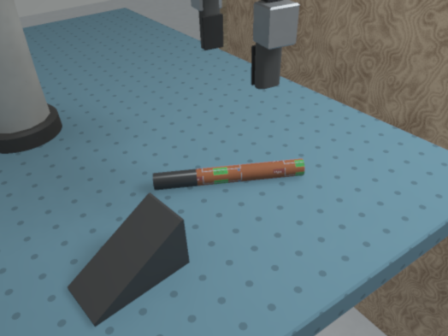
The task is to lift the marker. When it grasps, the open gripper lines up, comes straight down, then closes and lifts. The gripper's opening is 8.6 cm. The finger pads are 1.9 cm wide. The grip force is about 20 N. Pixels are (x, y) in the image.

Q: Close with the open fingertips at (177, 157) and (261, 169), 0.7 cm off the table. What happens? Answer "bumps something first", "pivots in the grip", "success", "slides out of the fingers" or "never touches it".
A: bumps something first
